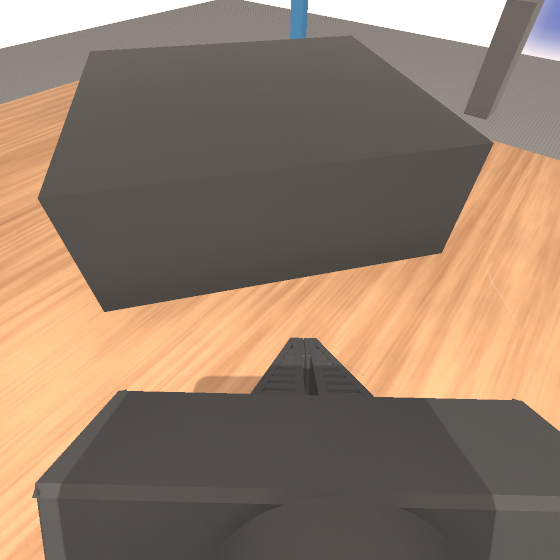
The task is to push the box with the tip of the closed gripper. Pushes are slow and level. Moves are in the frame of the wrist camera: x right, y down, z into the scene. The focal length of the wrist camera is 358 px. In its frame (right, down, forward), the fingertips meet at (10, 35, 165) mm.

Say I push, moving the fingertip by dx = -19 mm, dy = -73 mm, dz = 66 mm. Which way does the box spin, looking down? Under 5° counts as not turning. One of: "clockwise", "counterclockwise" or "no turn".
no turn

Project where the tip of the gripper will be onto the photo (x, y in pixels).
(267, 221)

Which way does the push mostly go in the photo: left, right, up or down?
up

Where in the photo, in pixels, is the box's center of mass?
(253, 145)

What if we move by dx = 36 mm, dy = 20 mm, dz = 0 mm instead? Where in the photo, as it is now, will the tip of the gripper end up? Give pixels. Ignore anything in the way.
(379, 398)

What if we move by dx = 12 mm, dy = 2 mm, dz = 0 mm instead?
(329, 360)

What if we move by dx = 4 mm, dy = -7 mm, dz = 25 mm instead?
(307, 332)

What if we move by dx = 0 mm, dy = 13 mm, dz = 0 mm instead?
(302, 385)

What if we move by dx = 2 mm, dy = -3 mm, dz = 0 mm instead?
(306, 350)
